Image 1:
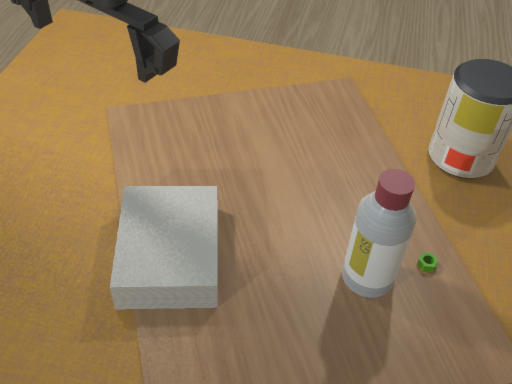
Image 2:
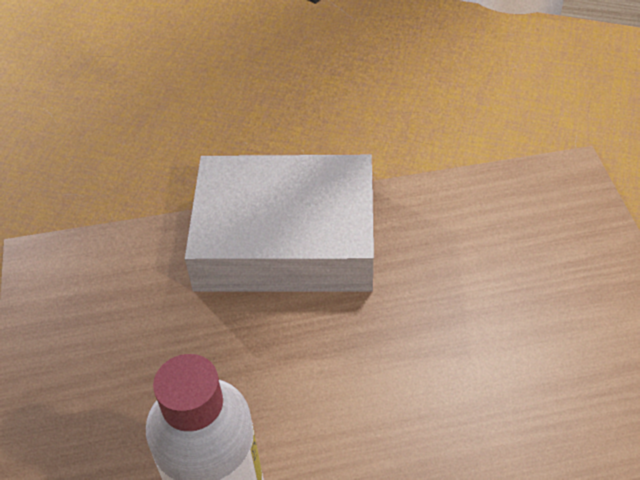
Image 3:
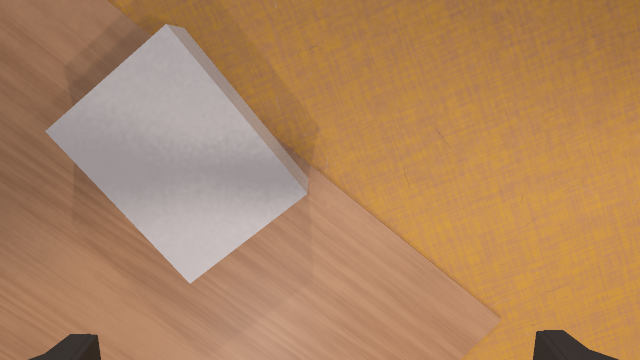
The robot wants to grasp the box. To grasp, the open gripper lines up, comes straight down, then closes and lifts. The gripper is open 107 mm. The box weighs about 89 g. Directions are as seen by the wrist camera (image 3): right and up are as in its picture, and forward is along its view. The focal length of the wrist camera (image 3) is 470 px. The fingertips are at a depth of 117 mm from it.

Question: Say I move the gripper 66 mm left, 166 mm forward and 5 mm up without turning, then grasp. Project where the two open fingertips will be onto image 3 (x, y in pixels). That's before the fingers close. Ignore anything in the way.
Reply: [120, 245] and [298, 244]

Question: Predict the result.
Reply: It slips out as the fingers close.

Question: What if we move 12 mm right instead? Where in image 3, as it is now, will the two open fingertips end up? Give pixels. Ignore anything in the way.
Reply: [149, 358] and [579, 354]

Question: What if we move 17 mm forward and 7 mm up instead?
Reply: [129, 309] and [505, 306]

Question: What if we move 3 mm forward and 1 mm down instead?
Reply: [107, 356] and [527, 352]

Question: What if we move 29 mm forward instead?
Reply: [146, 323] and [492, 320]

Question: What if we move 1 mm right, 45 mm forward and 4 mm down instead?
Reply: [164, 321] and [475, 319]

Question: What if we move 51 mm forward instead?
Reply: [168, 304] and [468, 301]
